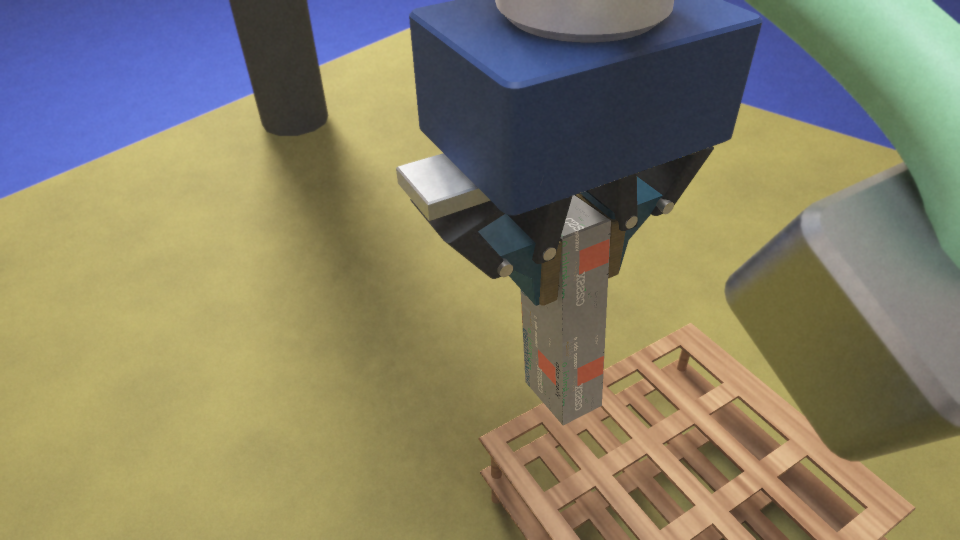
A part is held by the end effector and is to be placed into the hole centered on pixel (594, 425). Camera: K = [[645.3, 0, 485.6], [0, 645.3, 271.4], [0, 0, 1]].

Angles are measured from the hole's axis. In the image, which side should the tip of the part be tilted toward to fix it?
Left
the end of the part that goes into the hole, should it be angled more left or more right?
left
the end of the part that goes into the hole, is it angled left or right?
right
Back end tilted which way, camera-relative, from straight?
Away from the camera.
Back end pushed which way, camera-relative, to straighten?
Toward the camera.
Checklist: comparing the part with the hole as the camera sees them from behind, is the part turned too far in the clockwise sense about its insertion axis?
Yes
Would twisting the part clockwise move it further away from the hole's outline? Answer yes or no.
Yes
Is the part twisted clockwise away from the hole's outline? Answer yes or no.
Yes
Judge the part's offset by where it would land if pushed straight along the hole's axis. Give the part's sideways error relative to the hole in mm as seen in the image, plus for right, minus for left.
-14.8 mm
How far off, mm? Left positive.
14.8 mm
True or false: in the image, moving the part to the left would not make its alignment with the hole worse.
False
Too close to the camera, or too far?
Too close.
